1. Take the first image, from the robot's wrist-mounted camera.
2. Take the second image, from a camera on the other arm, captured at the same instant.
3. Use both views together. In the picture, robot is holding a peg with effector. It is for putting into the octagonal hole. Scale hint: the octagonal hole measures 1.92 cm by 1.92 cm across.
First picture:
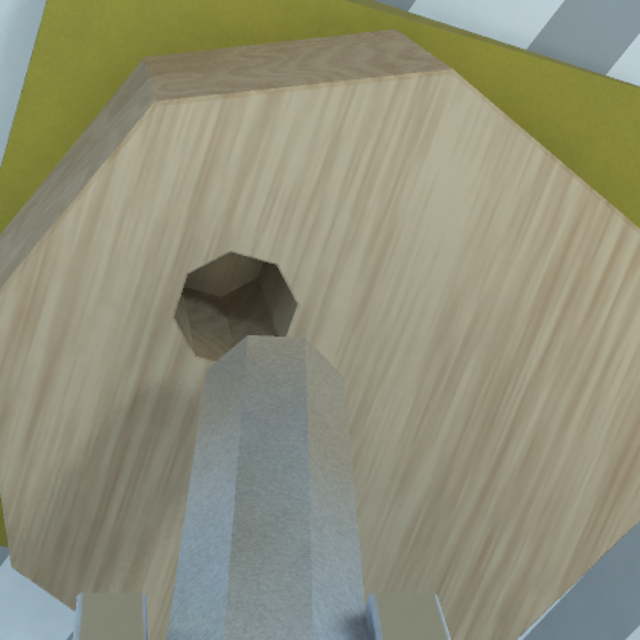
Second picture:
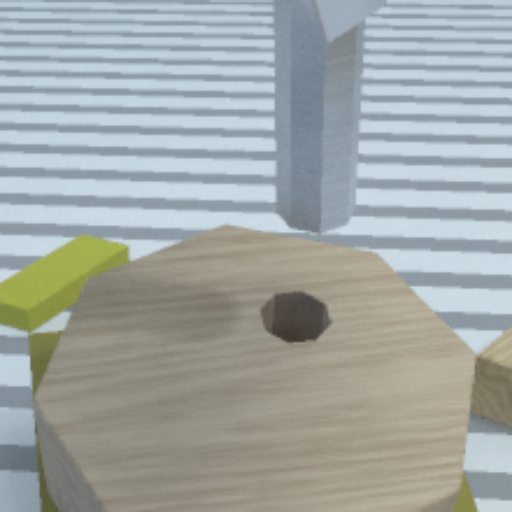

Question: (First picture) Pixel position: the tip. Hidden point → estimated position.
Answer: [273, 397]

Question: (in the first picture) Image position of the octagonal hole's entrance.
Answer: [235, 311]

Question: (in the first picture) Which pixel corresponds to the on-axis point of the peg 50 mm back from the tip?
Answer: [268, 590]

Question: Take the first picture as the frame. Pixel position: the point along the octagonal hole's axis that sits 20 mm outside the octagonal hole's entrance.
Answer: [248, 355]

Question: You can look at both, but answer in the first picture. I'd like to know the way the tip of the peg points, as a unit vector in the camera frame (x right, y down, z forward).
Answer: [0.13, -0.33, 0.94]

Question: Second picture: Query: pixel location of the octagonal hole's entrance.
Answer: [295, 316]

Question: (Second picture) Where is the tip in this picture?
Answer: [315, 211]

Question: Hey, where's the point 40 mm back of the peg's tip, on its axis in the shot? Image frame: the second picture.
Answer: [318, 66]

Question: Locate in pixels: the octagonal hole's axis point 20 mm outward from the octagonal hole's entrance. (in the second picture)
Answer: [301, 265]

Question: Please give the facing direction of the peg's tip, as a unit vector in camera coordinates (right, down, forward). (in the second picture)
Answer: [0.02, 0.70, 0.72]

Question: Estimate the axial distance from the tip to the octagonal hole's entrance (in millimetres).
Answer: 40 mm

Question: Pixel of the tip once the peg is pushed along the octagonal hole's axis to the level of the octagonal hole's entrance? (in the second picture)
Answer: [302, 317]

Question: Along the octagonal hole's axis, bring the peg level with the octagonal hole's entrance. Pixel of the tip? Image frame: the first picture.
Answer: [244, 303]

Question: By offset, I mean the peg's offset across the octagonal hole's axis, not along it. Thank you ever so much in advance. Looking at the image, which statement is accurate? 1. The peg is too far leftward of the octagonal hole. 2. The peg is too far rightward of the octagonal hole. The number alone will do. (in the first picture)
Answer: 2

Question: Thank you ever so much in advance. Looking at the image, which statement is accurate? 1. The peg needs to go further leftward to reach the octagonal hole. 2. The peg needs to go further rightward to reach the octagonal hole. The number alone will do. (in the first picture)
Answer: 1

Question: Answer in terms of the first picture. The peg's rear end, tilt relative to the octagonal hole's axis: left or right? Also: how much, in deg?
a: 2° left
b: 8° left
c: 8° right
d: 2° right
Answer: b

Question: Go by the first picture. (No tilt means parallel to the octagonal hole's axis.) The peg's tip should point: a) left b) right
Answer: a

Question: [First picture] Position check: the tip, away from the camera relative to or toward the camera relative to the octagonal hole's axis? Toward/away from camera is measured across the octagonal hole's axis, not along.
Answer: toward

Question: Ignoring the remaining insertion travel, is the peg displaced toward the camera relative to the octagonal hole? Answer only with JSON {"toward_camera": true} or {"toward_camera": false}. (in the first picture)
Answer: {"toward_camera": true}
